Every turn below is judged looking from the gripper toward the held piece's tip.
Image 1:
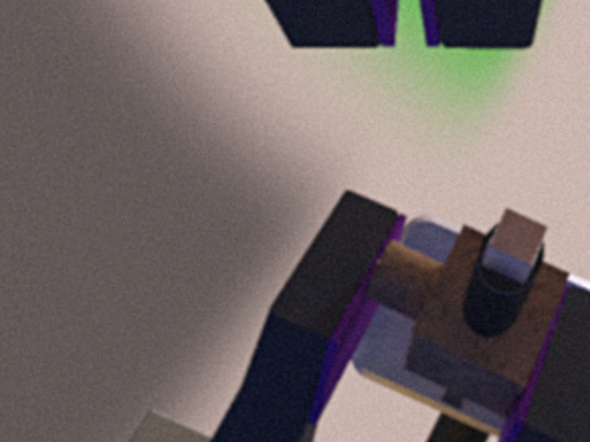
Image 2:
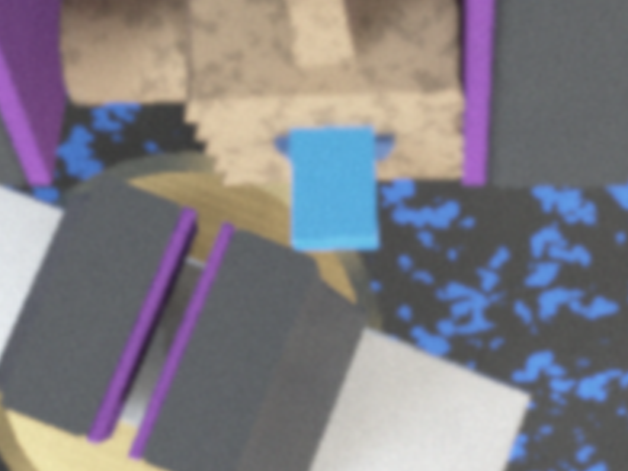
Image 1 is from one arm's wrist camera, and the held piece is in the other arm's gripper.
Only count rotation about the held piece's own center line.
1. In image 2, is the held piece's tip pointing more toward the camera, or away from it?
Away
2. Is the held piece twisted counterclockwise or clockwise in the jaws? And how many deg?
2 degrees counterclockwise
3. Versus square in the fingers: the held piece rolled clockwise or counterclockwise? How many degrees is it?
2 degrees counterclockwise
